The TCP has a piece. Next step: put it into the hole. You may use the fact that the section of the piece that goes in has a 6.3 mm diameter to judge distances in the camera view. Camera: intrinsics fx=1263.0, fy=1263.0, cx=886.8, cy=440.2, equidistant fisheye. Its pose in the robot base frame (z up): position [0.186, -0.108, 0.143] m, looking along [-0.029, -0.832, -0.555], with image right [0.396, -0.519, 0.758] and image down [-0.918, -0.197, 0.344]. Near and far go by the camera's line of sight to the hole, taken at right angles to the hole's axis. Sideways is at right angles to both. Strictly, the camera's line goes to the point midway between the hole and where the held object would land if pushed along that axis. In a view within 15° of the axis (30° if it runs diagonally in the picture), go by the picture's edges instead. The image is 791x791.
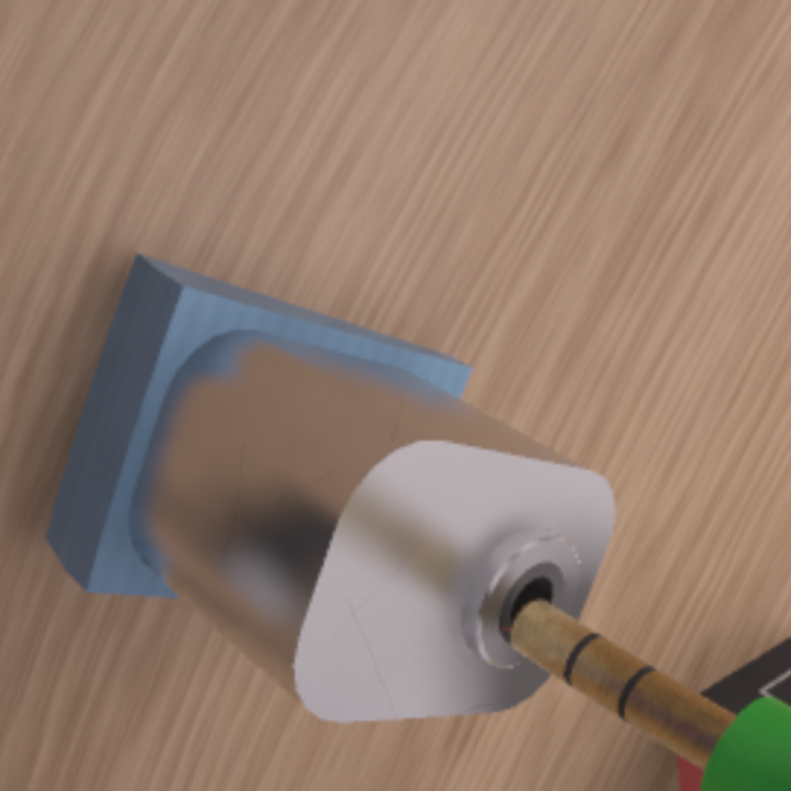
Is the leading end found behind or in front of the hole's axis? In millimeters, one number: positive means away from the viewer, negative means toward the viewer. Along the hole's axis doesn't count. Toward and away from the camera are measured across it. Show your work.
Leading end at (524, 622), hole at (532, 604)
Gap along the axis ≈ 1.7 mm
Pushed straight in, it lands at (514, 615)
Its miss has a component of 9.4 px toward the viewer
Scale that way ≈ 5.09 px/mm
Offset = 9.4 / 5.09 = 1.8 mm
Final answer: -1.8
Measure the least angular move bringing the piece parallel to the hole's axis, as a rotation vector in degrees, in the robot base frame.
[0, 0, 0]
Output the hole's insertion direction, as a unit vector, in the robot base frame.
[0.00, 0.18, -0.98]
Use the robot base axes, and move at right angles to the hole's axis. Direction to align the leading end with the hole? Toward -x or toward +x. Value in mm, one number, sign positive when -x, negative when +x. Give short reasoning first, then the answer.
Move toward the bottom of the picture ≈ -2.1 mm, along [-0.95, 0.31, 0.06]
Move away from the viewer ≈ 1.8 mm, along [-0.32, -0.93, -0.17]
x: -2.1 × -0.95 + 1.8 × -0.32 = 1.4 mm
Final answer: -1.4
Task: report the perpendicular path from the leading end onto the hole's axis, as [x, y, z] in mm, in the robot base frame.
[1.4, -2.4, -0.4]
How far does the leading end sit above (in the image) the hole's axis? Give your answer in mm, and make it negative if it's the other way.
-2.1
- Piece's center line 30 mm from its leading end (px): (741, 755)
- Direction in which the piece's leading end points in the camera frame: [-0.84, -0.37, 0.40]
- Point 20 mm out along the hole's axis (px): (668, 688)
